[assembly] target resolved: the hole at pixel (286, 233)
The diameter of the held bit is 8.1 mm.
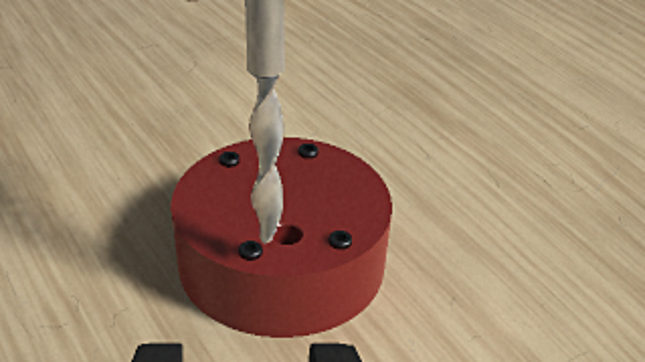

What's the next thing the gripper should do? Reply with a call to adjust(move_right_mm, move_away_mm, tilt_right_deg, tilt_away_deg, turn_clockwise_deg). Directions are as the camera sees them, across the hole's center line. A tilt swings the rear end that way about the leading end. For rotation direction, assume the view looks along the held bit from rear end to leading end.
adjust(5.1, 12.8, 0, -3, 0)
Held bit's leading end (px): (267, 233)
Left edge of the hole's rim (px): (271, 233)
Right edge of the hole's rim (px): (301, 233)
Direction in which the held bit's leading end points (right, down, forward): [0.04, 0.71, 0.70]
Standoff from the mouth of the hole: 11.2 mm
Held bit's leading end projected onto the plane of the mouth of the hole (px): (267, 265)
